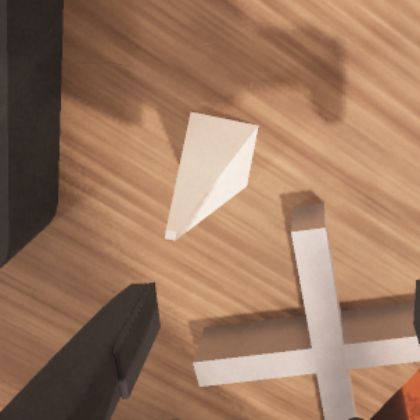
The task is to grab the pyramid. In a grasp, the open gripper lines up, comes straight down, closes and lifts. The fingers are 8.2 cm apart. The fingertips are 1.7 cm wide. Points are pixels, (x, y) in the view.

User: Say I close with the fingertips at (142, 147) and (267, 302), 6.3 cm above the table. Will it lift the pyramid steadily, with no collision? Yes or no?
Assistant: Yes
